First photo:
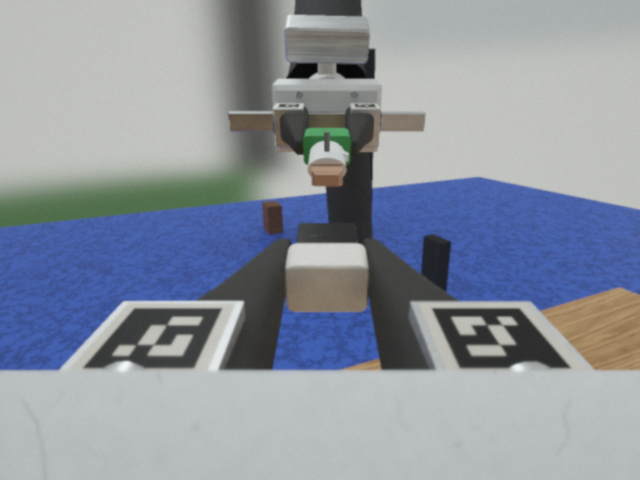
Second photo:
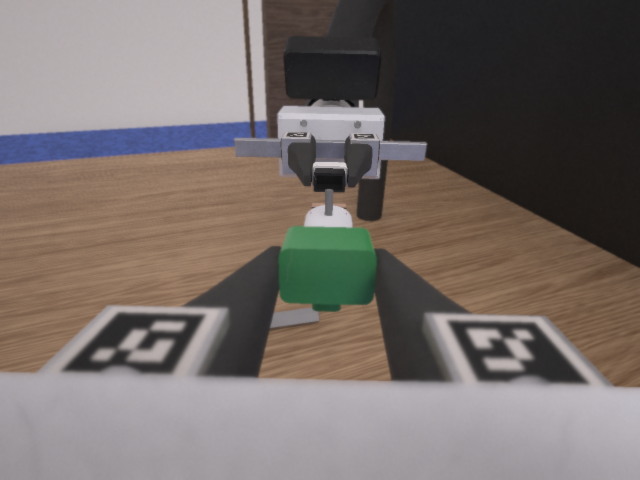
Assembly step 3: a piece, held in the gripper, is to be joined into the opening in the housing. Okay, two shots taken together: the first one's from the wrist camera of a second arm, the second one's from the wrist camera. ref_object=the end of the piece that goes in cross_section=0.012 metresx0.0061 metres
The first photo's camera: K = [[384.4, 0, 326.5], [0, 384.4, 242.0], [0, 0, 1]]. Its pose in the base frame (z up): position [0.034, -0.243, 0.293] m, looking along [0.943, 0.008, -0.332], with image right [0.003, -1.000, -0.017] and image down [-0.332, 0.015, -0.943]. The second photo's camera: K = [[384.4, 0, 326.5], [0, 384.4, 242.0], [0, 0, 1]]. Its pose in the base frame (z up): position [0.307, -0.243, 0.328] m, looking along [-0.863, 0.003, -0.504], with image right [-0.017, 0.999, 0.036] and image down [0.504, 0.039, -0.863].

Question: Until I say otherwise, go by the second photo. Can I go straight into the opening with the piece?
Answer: Yes. It's lined up and straight, so guide it straight in.
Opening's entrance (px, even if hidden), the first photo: (326,238)
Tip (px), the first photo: (326,180)
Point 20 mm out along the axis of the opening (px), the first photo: (326,208)
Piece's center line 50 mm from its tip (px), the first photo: (326,146)
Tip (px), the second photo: (328,209)
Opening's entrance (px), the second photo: (329,182)
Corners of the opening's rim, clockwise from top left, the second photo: (316,175), (342,176), (342,190), (316,189)
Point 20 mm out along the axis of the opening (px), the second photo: (329,192)
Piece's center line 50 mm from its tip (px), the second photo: (327,265)
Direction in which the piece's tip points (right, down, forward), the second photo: [0.01, -0.36, 0.93]
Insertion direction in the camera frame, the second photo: [0.01, -0.36, 0.93]
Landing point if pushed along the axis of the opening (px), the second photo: (329,182)
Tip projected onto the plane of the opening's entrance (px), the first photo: (326,238)
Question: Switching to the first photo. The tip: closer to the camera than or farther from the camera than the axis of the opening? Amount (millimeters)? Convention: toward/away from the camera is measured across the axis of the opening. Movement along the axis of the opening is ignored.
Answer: 0 mm
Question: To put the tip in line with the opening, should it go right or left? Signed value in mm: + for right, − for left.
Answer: 0
